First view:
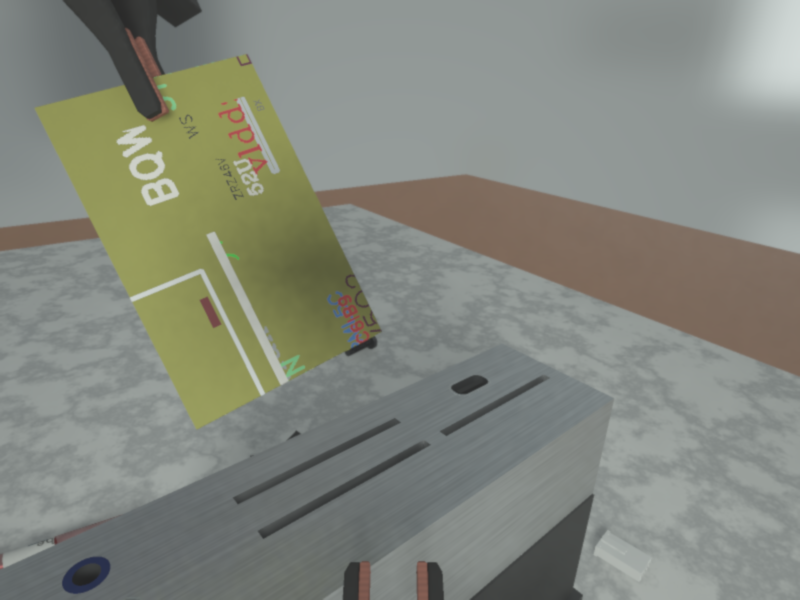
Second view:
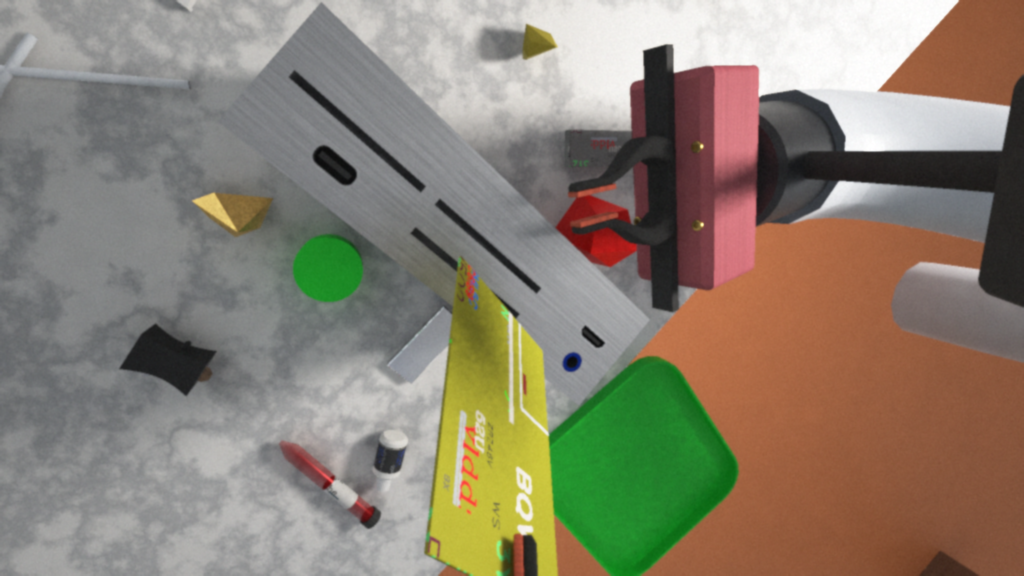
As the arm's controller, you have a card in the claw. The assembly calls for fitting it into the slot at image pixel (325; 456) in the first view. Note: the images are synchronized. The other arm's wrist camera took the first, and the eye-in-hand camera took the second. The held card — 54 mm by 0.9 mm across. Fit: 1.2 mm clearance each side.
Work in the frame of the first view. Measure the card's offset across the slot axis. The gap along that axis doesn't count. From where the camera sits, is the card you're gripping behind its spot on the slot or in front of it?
In front

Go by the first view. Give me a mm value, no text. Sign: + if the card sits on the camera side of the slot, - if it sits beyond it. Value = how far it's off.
4.2

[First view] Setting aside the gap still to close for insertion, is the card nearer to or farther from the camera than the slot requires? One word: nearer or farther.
nearer

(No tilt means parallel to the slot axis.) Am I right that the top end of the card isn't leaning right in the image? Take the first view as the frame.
Yes

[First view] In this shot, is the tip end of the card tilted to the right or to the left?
It's tilted to the right.

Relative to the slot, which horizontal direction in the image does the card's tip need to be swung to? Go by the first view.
Left

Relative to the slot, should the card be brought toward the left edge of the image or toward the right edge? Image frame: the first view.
It should be brought toward the right edge.

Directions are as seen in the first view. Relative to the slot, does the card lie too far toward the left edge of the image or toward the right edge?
It lies too far toward the left edge.

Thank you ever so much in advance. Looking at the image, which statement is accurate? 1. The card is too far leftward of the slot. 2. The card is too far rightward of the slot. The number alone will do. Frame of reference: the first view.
1

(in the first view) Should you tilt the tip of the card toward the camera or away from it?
away

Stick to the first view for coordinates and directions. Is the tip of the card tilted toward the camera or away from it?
toward
